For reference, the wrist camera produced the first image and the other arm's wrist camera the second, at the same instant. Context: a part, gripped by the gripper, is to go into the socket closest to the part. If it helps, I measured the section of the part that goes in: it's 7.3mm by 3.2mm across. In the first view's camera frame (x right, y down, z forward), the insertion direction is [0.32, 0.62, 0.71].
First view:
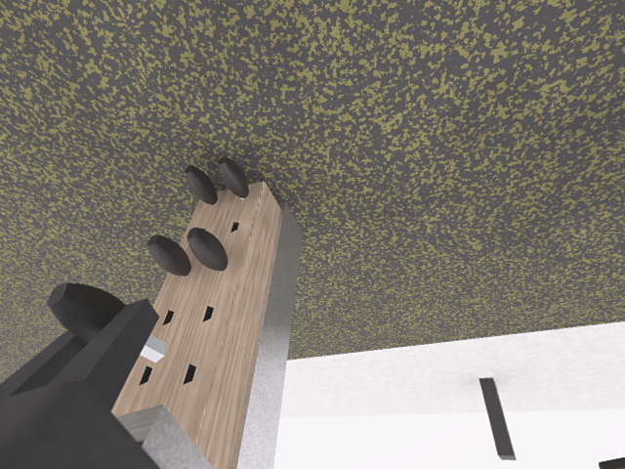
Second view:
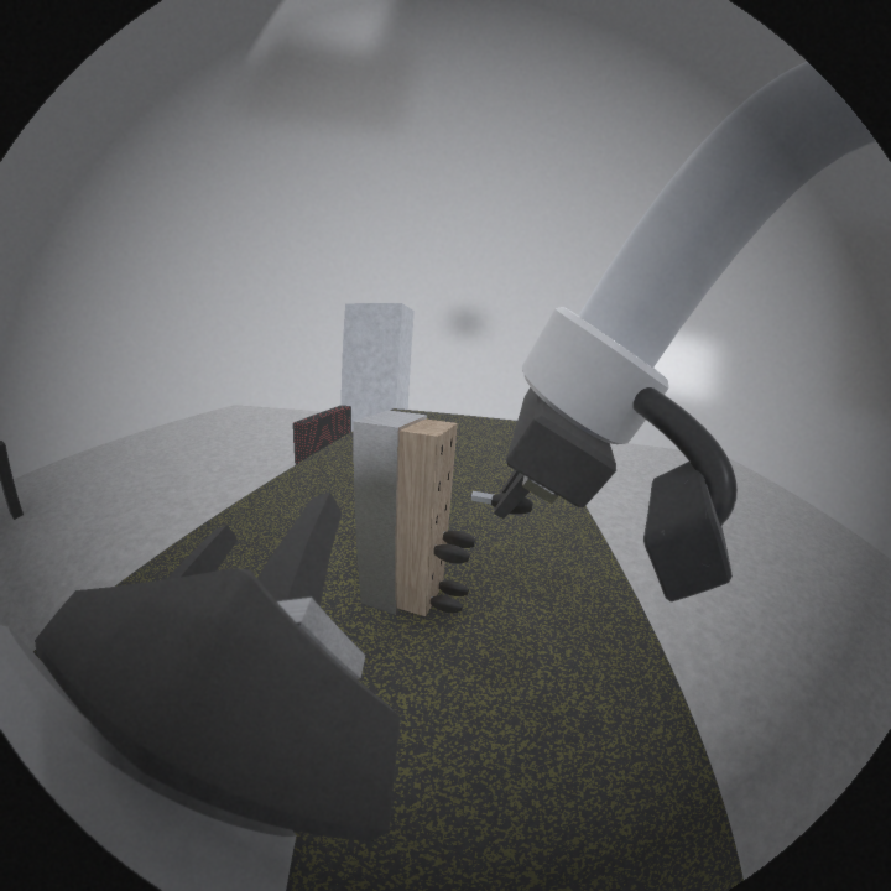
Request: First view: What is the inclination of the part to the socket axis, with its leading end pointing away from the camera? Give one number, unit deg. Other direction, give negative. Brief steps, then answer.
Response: If it were straight, the part would be seen about 48° from end-on
It's seen about 48° from end-on
Its back end leans 48 - 48 = 0°
Final answer: 0

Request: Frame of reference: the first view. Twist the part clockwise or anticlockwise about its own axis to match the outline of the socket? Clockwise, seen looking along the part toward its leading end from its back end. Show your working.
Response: Across its leading end, its midline runs from (160, 360) to (162, 342)
Matched to the socket, that would run from (157, 361) to (164, 341)
So it's rolled about 19° anticlockwise
Final answer: clockwise

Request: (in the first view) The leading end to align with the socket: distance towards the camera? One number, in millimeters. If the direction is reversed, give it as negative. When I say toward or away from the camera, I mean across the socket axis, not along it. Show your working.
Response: The first view: leading end at (161, 351), socket at (190, 374)
The second view: leading end at (472, 496), socket at (439, 486)
Let g be the gap along the axis, d the offset away from the first view's camera, and s the offset downward in the first view
s ≈ -2.1 mm
In the first view it looks 12.8 mm out along the axis: 0.67 g + 0.74 d + 0.01 s = 12.8
In the second view it looks 22.9 mm out along the axis: 0.96 g + 0.26 d - 0.01 s = 22.9
Solving: g = 25.4 mm, d = -5.6 mm
Final answer: -5.6

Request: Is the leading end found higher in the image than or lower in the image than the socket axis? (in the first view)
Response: higher
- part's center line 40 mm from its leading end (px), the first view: (59, 295)
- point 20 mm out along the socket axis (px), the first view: (157, 356)
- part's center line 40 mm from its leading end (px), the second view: (531, 506)
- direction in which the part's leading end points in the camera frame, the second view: [-0.95, -0.15, 0.27]
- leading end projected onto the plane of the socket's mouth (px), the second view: (436, 489)
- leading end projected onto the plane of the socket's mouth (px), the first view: (202, 373)
